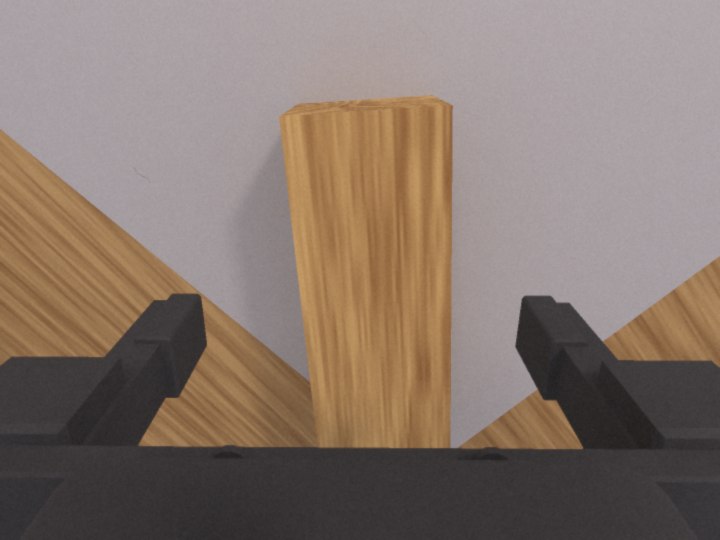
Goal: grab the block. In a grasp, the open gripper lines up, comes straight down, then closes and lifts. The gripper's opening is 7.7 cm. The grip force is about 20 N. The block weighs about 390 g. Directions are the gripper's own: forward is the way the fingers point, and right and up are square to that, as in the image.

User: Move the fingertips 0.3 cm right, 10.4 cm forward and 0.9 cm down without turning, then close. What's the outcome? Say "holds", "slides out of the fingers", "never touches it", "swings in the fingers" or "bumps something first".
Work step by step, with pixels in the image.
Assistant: Open fingertips: (281, 227) and (456, 228)
Their height above the table: 3.3 cm
Way in: clear.
The fingers overlap it by 2.5 cm from their tips.
Width at the pads: 6.3 cm
Once gripped, the pads press on it about 5° from head-on.
Weight: about 390 g
Center of mass: (376, 302), 3.9 cm horizontally from the middle of where it's gripped
The pads can hold that.
Answer: holds

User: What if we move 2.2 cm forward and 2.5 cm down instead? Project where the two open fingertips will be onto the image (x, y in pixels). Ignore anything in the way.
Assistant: (234, 358) and (487, 360)

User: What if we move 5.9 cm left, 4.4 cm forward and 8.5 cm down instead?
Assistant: (110, 459) and (308, 461)

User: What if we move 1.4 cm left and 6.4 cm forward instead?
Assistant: (216, 236) and (429, 237)

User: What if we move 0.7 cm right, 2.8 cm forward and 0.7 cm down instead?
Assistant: (258, 296) and (513, 297)
